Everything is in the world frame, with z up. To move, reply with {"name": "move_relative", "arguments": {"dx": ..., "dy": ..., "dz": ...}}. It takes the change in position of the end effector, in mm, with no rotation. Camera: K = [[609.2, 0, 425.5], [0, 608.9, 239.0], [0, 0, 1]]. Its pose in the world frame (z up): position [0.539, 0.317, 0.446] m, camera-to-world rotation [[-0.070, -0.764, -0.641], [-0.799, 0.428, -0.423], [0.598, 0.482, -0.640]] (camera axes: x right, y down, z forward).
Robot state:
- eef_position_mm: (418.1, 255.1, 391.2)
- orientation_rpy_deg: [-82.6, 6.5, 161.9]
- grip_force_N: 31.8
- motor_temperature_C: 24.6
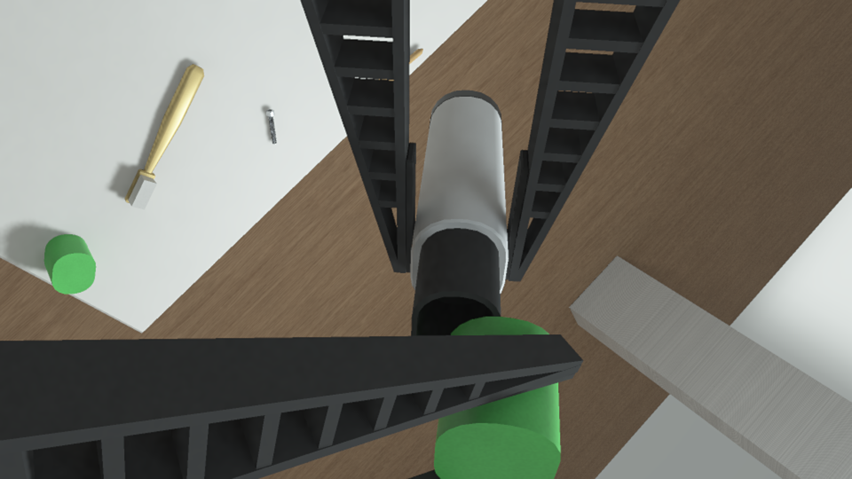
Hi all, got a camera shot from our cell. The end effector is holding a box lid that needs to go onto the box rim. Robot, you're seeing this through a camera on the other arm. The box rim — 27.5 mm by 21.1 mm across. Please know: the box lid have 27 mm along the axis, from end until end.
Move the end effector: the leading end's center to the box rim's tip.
{"name": "move_relative", "arguments": {"dx": 5.7, "dy": 6.3, "dz": -9.0}}
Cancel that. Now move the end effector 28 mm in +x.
{"name": "move_relative", "arguments": {"dx": 28.0, "dy": 0.0, "dz": 0.0}}
